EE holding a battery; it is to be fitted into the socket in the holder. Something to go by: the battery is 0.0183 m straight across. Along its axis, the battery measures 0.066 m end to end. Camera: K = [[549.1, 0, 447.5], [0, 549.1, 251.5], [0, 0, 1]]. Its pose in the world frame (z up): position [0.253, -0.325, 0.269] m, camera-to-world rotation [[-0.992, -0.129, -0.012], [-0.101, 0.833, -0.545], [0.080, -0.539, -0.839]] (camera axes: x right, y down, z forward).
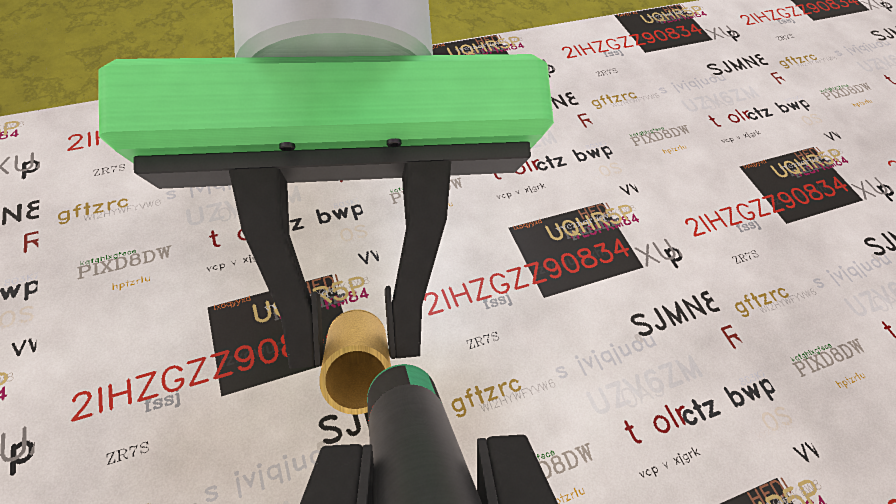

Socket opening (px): [356, 380]
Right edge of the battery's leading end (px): [436, 392]
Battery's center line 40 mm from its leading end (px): [420, 477]
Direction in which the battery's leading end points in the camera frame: [-0.17, -0.13, 0.98]
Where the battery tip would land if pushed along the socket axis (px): [395, 361]
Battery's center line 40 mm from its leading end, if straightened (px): [418, 482]
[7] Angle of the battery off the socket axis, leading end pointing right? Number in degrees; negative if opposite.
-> -0.6
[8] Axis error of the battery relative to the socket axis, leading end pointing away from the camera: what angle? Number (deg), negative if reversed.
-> 1.2
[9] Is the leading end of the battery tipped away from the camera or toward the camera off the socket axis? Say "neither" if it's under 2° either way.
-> neither
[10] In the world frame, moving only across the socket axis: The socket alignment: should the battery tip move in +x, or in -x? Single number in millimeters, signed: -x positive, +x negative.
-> -11.1
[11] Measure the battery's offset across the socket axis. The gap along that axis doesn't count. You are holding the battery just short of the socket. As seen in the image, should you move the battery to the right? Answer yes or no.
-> No
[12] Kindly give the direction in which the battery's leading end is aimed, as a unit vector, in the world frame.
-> [0.17, -0.62, -0.76]
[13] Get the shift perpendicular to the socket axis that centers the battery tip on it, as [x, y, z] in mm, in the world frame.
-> [11.1, 6.5, -3.1]
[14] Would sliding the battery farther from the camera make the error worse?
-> No
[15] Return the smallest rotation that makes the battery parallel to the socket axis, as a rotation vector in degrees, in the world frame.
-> [-1, 0, 0]
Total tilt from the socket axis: 1.3°
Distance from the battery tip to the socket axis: 13.3 mm
